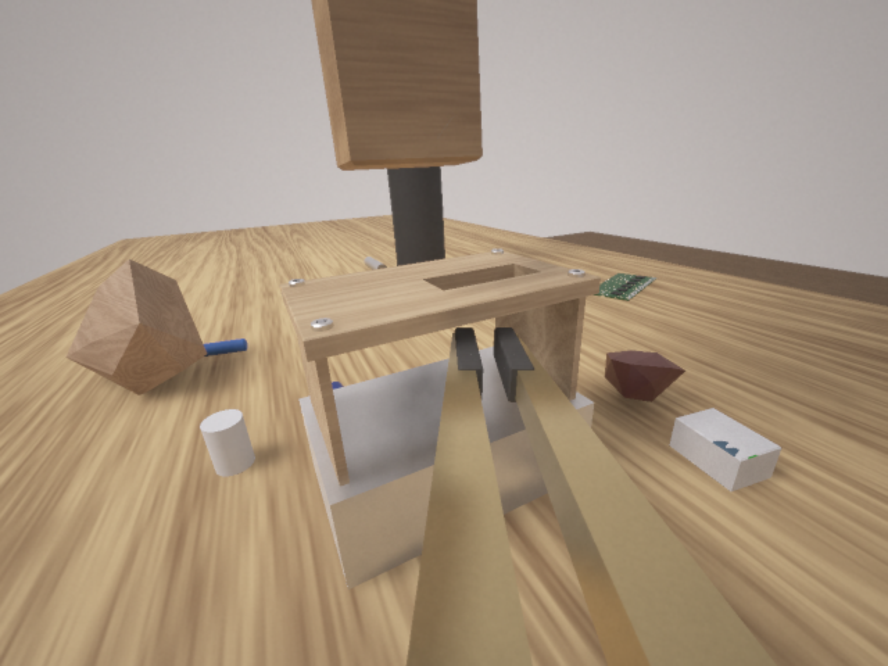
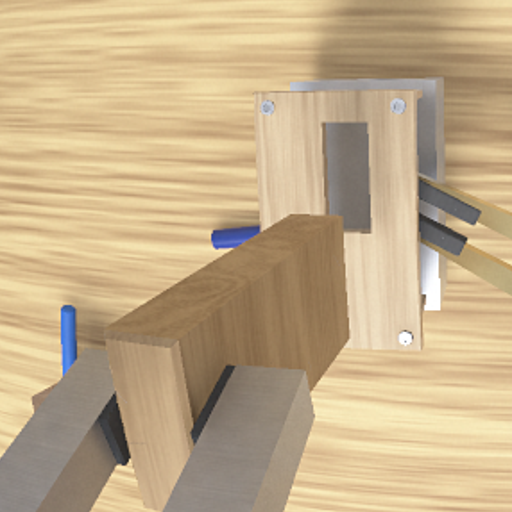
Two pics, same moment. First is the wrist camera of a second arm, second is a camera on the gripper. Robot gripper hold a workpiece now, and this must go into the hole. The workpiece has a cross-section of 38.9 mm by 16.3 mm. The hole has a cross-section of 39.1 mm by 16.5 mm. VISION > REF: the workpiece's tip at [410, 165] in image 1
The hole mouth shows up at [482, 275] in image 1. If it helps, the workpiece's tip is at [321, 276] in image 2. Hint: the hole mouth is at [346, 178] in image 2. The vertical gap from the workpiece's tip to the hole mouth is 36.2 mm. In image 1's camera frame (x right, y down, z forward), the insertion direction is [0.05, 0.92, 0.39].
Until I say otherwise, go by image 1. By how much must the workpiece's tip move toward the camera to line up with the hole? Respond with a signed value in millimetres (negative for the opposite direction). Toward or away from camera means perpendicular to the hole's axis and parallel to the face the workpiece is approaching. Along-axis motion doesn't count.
-10.7

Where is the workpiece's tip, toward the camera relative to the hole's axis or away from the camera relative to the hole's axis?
toward

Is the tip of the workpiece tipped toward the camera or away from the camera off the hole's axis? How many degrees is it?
toward, 3°

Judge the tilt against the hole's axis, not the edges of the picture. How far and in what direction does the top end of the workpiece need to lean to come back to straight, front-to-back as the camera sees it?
3° toward the camera

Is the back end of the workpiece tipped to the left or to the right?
left

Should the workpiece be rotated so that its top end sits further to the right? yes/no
yes

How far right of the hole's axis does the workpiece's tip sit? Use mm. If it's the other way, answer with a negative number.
-21.4

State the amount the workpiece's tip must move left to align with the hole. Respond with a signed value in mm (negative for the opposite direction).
-21.4
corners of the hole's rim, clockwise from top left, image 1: [422, 279], [514, 263], [542, 271], [443, 290]
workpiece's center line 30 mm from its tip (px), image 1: [399, 42]
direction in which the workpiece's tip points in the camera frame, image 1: [0.08, 0.94, 0.34]
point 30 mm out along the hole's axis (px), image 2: [323, 195]
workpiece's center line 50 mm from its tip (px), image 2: [255, 338]
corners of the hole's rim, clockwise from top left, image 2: [321, 122], [368, 122], [371, 233], [326, 232]
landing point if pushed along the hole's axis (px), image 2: [348, 244]
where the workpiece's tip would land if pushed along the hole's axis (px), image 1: [419, 286]

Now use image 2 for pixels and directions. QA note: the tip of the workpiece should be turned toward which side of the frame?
Left

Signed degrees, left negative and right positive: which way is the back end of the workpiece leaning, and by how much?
-4°

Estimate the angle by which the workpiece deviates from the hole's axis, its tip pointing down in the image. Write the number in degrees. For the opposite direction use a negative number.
0
